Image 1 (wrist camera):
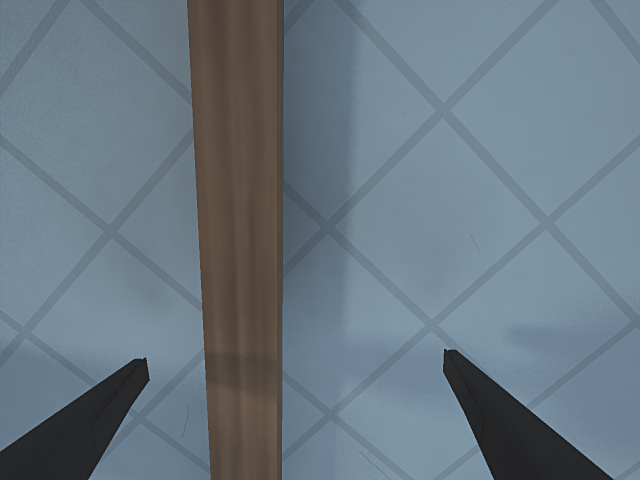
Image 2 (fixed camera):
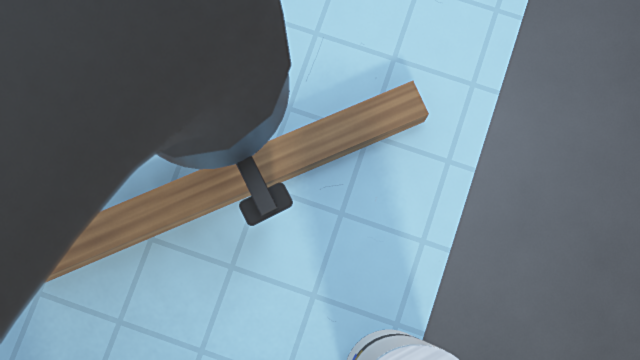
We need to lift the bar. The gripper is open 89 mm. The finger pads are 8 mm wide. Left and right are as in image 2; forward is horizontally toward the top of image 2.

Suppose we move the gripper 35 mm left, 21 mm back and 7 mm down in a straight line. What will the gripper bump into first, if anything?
Nothing
